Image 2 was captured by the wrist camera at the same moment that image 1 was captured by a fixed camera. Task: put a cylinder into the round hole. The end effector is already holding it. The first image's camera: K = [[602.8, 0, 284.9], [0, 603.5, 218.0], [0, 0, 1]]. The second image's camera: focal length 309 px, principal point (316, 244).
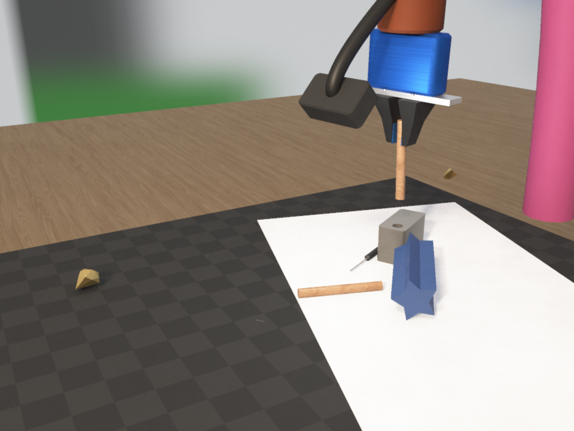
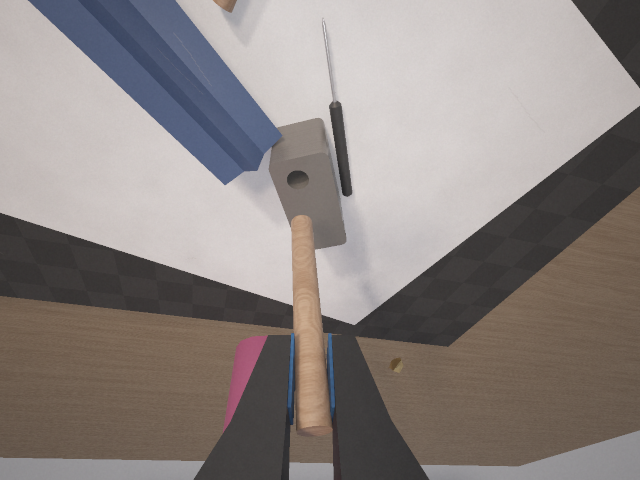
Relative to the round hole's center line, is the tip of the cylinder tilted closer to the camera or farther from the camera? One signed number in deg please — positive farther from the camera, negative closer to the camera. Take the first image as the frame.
-1
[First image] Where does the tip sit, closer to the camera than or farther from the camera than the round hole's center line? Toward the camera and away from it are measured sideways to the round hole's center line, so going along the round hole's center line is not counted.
Farther
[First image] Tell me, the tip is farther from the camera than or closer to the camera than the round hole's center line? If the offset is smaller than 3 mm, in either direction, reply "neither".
Farther
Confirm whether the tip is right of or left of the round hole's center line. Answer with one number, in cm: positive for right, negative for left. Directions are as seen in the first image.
0.1
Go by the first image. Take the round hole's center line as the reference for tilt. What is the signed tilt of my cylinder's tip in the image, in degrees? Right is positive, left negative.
2°
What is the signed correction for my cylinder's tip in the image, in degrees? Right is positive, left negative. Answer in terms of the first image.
-2°
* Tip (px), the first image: (400, 198)
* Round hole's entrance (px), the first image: (397, 225)
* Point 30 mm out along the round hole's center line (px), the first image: (399, 199)
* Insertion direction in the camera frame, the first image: [0.01, 0.93, 0.36]
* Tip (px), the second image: (301, 223)
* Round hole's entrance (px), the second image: (297, 180)
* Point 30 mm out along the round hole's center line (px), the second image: (297, 217)
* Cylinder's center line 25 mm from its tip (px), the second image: (304, 264)
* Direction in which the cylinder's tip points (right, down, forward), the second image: [-0.07, -0.70, 0.71]
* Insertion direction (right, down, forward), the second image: [-0.04, -0.70, 0.71]
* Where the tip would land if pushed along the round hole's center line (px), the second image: (301, 186)
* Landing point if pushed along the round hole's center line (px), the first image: (398, 224)
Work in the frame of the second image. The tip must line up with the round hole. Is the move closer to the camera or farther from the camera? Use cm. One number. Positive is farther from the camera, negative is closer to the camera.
-0.4
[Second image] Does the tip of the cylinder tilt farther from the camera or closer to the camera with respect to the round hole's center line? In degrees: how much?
0°
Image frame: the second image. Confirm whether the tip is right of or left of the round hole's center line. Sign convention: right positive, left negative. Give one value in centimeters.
0.2
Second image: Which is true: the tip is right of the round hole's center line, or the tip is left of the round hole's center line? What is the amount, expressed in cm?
0.2 cm right
